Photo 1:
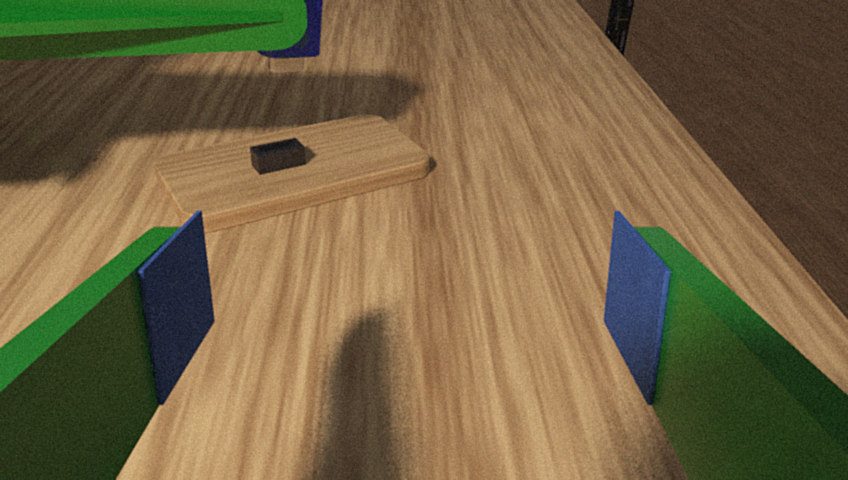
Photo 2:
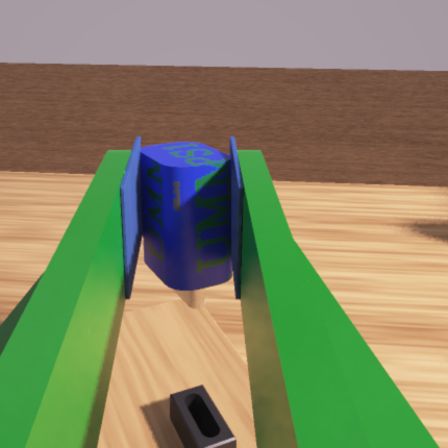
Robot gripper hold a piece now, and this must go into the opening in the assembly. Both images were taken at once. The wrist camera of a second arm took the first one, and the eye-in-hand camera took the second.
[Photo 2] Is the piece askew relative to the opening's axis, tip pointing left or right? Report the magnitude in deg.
right, 1.1 degrees

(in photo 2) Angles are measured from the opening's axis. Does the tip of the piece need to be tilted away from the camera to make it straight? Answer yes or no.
yes

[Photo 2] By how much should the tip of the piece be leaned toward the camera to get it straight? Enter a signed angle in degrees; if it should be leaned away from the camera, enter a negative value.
-6.4°

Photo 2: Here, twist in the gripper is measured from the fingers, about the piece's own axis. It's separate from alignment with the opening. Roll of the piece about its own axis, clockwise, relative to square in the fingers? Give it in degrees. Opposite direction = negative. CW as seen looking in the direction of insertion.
-25.2

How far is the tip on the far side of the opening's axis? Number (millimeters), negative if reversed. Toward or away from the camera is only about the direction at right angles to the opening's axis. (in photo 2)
5.4

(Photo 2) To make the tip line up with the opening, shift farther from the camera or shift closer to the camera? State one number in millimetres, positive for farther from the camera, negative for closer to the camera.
-5.4

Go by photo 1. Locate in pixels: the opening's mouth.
(277, 146)

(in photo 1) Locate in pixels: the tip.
(286, 70)

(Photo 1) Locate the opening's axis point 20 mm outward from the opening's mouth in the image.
(272, 96)

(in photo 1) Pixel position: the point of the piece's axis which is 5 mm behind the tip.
(287, 56)

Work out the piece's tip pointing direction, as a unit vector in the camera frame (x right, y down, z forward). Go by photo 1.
[-0.14, 0.84, 0.52]

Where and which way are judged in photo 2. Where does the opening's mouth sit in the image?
(201, 414)

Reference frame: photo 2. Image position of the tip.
(187, 296)

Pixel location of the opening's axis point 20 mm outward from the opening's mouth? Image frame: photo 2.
(201, 343)

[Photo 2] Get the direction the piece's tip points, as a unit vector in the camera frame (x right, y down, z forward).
[0.02, 0.97, 0.24]

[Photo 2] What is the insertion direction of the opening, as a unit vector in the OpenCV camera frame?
[0.00, 0.94, 0.35]

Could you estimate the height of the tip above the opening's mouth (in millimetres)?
28.8 mm

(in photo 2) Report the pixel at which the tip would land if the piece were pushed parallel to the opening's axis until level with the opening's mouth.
(188, 397)

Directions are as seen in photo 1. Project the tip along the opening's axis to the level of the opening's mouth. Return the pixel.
(291, 142)
